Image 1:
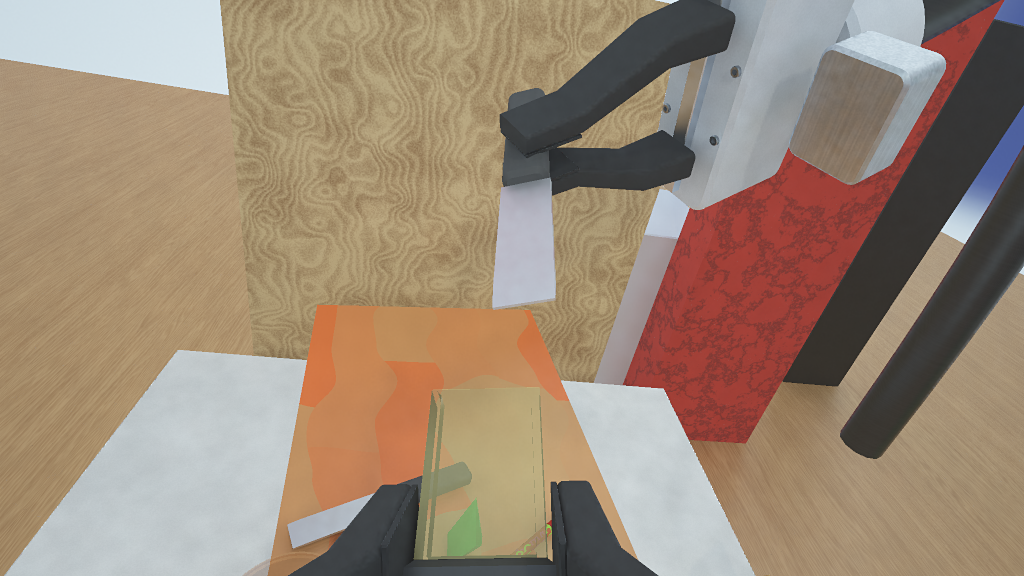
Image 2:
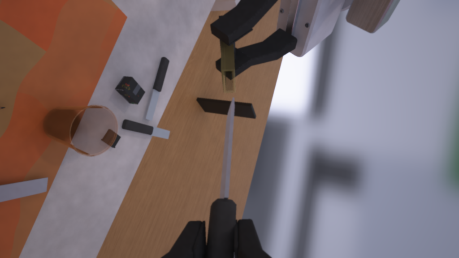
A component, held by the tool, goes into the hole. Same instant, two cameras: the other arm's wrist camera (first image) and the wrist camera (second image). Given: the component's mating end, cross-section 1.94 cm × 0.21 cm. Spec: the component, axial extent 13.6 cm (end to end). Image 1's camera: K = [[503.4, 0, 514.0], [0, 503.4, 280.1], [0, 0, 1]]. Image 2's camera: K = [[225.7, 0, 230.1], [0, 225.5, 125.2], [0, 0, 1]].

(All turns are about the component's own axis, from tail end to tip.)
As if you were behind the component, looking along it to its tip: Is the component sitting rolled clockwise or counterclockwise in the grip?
Clockwise
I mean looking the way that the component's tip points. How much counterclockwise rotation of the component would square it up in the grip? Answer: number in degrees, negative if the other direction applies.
13
